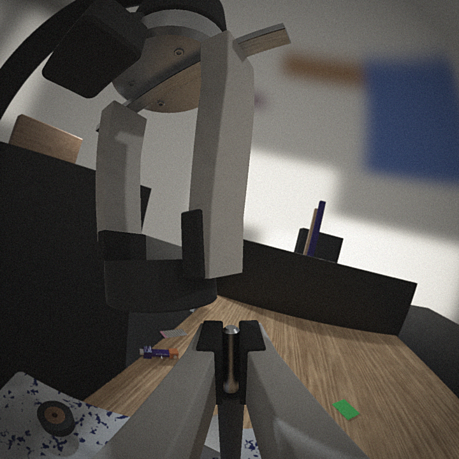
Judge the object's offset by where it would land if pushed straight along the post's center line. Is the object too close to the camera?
No.
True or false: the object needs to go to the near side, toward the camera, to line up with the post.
True
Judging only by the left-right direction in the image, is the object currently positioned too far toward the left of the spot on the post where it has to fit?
Yes
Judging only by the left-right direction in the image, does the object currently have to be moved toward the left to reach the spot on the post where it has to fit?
No
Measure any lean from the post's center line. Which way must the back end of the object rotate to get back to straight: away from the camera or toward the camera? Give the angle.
Toward the camera, 10.0°
